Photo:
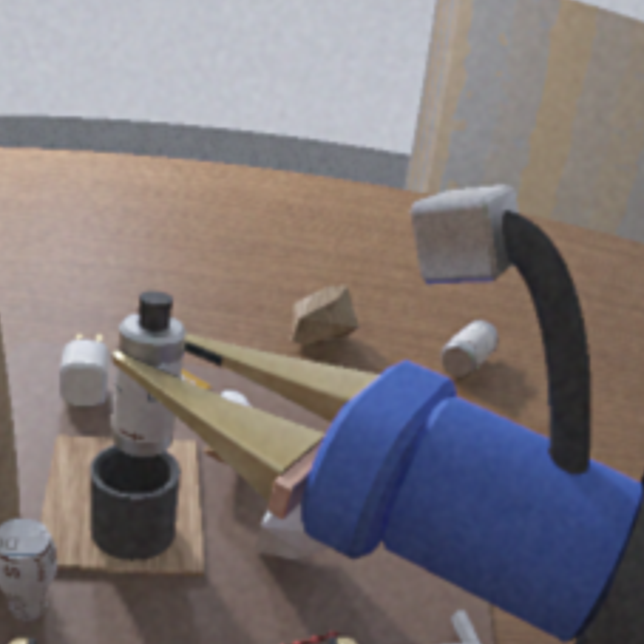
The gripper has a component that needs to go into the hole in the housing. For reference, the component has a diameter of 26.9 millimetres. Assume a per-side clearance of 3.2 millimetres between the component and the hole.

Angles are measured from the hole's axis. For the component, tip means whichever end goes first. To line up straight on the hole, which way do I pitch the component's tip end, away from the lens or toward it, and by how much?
Away from the lens, 3°
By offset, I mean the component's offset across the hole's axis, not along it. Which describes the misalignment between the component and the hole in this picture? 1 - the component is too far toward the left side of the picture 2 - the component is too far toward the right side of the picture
2
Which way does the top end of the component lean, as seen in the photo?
Right
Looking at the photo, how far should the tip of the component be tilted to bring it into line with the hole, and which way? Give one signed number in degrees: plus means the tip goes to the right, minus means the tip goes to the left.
3°
